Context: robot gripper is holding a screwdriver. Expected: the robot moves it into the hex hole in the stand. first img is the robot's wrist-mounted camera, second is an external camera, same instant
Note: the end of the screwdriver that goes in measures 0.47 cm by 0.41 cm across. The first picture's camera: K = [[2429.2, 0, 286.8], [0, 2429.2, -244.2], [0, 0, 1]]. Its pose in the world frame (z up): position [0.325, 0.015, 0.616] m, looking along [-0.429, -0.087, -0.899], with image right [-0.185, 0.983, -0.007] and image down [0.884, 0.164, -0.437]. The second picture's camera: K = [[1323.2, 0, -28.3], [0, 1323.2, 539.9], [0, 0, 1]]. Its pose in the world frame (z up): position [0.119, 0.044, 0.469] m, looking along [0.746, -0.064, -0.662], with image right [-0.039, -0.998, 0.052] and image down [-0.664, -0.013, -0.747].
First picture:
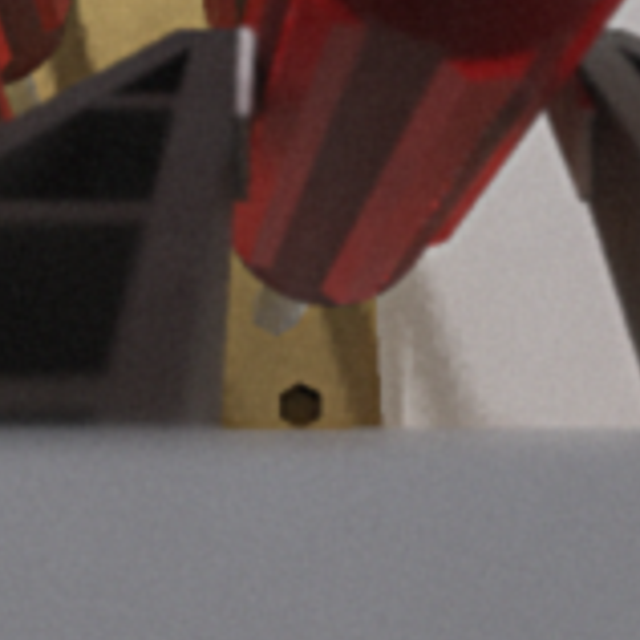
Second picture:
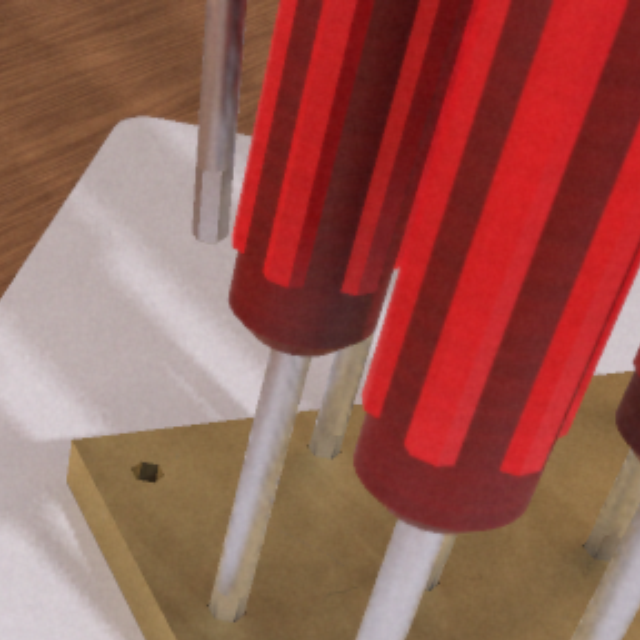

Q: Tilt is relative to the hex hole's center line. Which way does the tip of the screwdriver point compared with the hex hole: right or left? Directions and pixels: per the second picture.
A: Right
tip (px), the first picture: (275, 312)
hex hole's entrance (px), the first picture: (300, 405)
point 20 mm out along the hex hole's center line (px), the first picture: (300, 367)
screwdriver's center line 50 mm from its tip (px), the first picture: (325, 203)
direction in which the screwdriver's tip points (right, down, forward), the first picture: [-0.08, 0.38, 0.92]
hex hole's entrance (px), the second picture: (147, 472)
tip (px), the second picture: (209, 236)
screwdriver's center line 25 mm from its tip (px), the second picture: (223, 43)
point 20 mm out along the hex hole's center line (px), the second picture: (167, 361)
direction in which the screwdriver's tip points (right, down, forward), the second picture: [0.05, 0.78, 0.63]
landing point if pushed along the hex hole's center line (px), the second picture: (164, 474)
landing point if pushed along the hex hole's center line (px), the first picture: (279, 396)
